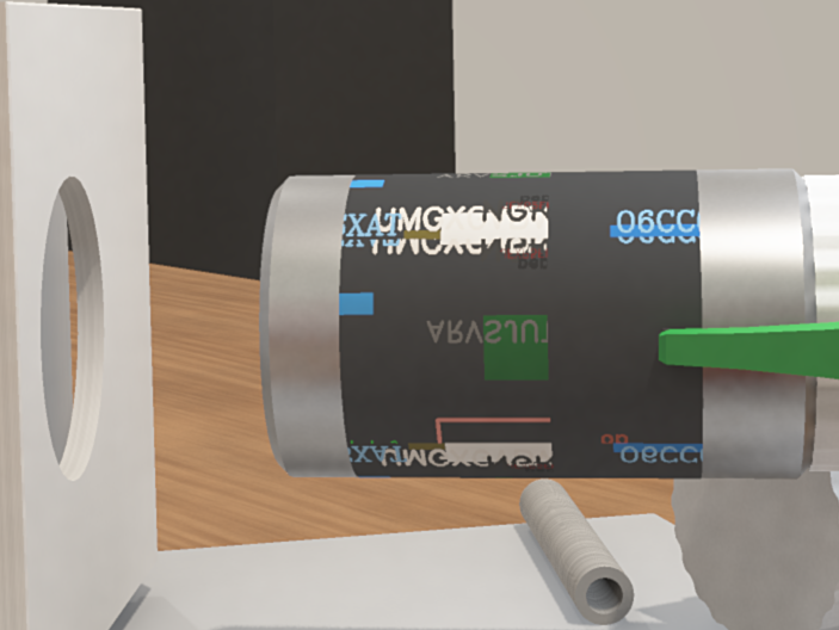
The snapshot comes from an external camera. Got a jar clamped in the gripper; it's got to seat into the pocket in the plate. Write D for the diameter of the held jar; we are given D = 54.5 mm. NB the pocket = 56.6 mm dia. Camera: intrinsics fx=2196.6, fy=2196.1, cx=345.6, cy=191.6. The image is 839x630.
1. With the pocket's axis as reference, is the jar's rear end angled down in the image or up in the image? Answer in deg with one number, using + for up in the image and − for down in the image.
0
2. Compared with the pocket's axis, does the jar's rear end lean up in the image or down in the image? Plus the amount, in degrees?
0°
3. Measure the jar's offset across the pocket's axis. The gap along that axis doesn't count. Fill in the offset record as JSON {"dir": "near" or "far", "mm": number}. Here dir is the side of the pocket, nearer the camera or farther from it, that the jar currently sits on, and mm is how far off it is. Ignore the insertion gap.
{"dir": "near", "mm": 6}
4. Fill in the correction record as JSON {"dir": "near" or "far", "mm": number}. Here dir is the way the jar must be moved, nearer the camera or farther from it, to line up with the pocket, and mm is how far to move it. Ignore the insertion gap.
{"dir": "far", "mm": 6}
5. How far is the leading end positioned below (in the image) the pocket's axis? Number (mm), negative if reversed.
0
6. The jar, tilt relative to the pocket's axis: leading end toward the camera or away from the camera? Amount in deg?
Away, 3°
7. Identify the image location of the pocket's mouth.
(74, 327)
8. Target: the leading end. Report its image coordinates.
(283, 326)
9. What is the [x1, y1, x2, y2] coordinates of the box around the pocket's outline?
[40, 176, 104, 480]
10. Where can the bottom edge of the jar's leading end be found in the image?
(283, 465)
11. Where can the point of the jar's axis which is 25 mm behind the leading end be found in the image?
(420, 325)
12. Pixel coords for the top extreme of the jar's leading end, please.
(282, 187)
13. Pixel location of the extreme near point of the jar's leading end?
(259, 326)
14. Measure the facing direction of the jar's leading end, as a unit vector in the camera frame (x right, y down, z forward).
[-0.99, 0.01, 0.13]
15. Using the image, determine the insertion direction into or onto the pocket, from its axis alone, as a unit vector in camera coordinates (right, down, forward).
[-1.00, 0.02, 0.08]
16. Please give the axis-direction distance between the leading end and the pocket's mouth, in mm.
40 mm
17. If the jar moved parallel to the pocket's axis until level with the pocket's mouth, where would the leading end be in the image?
(67, 328)
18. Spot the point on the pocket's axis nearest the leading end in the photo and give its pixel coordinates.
(287, 325)
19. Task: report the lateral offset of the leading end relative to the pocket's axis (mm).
6 mm
